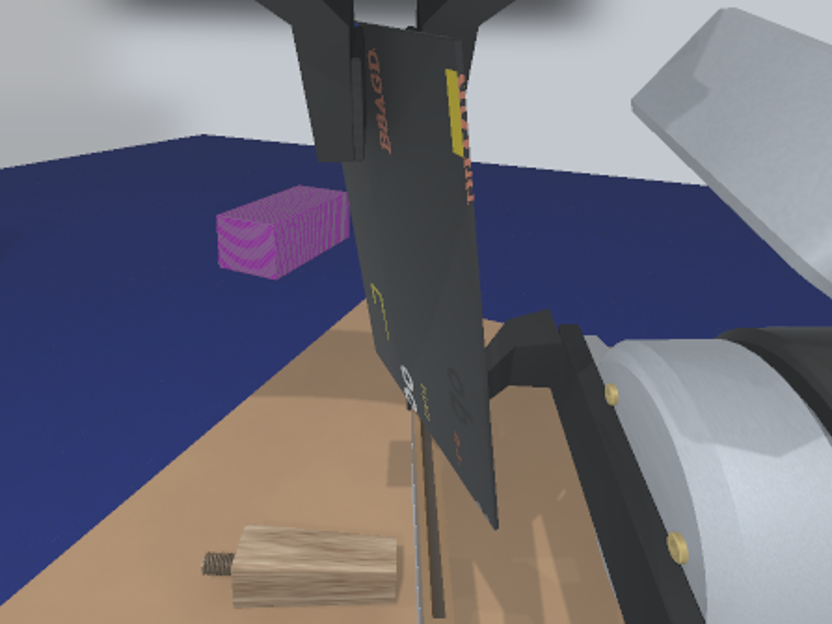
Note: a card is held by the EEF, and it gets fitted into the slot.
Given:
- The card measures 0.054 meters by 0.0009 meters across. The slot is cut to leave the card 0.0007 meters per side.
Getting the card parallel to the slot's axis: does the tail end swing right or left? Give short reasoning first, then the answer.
Leading end at [425, 423]
50 mm back along its center line: [397, 224]
If it were straight, that would be at [426, 238]
The difference has a component of 30.7 px left
At about 5.6 px/mm, that's 30.7 / 5.6 = 5.5 mm
Its tail end leans asin(5.5 / 50) = 6° that way, so its leading end points right
=> right

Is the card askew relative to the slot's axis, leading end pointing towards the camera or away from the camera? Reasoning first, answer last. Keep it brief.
If it were straight, the card would be seen about 36° from end-on
It's seen about 42° from end-on
Its tail end leans 42 - 36 = 6° away from the camera, so its leading end points towards the camera
=> towards

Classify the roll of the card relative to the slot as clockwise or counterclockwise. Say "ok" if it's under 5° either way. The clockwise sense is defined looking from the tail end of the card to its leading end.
counterclockwise

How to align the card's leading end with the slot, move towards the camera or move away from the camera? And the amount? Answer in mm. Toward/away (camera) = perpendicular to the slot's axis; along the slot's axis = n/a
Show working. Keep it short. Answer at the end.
Leading end at [425, 423], slot at [427, 461]
Gap along the axis ≈ 4.0 mm
Pushed straight in, it lands at [425, 434]
Its miss has a component of 26.7 px away from the camera
Scale that way ≈ 4.27 px/mm
Offset = 26.7 / 4.27 = 6.3 mm
=> towards, 6.3 mm

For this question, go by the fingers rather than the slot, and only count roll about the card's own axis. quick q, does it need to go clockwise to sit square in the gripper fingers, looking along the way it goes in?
yes

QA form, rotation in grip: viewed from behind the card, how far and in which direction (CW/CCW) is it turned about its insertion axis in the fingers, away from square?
24° CCW
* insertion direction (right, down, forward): [0.02, 0.87, 0.49]
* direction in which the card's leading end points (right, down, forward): [0.13, 0.91, 0.39]
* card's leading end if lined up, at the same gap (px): [428, 450]
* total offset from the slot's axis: 6.3 mm
